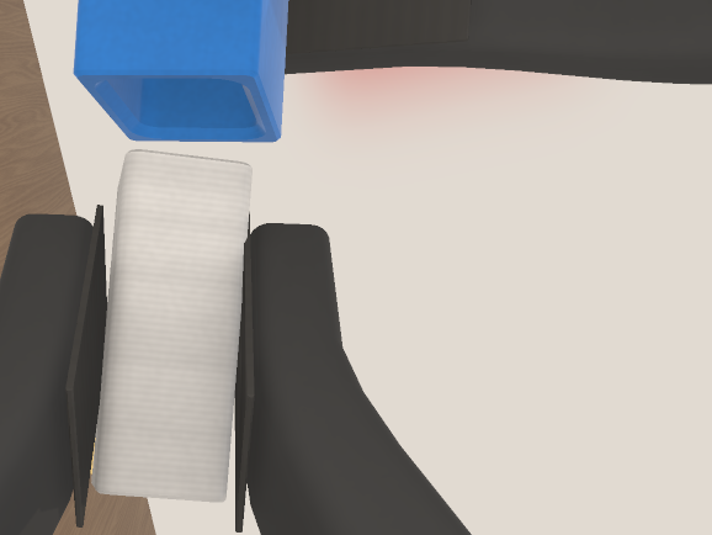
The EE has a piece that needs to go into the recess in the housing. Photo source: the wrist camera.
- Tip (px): (181, 176)
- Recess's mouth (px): (185, 111)
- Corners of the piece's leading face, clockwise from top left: (126, 146), (256, 162), (227, 201), (117, 188)
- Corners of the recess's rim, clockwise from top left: (99, 82), (235, 82), (259, 137), (142, 136)
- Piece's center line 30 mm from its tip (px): (155, 482)
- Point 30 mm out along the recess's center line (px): (167, 402)
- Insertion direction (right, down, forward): [0.06, -1.00, 0.06]
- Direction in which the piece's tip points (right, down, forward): [0.08, -0.99, 0.07]
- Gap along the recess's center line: 7.9 mm
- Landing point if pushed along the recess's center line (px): (186, 97)
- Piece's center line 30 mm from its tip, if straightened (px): (163, 483)
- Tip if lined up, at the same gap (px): (180, 187)

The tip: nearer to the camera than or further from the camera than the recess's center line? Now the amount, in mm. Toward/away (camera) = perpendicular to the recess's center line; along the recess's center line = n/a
Nearer, 4.7 mm

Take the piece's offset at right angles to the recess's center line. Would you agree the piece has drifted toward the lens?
Yes

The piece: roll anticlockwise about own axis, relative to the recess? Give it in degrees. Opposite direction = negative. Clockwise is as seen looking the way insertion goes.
-18

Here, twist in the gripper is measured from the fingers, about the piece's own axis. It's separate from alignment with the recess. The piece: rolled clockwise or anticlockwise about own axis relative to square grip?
Clockwise

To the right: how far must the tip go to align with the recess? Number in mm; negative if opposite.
0.0
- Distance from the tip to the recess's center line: 4.7 mm
